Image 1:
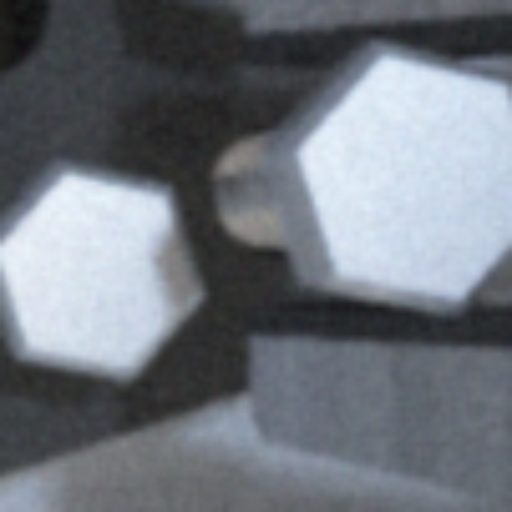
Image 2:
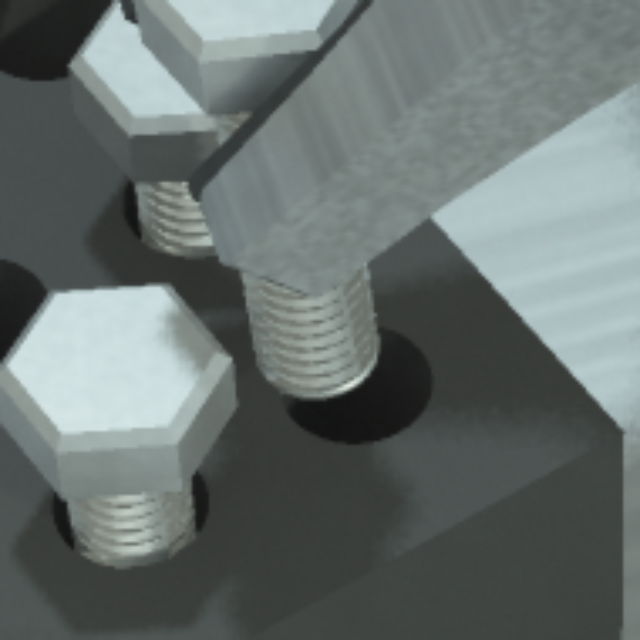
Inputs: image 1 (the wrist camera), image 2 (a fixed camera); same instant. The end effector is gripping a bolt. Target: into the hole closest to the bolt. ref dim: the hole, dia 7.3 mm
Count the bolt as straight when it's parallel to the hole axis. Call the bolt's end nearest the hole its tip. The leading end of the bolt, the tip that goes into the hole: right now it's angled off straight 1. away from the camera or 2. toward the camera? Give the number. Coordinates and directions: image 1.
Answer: 1

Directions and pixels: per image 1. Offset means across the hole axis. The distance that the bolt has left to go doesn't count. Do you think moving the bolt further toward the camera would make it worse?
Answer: Yes
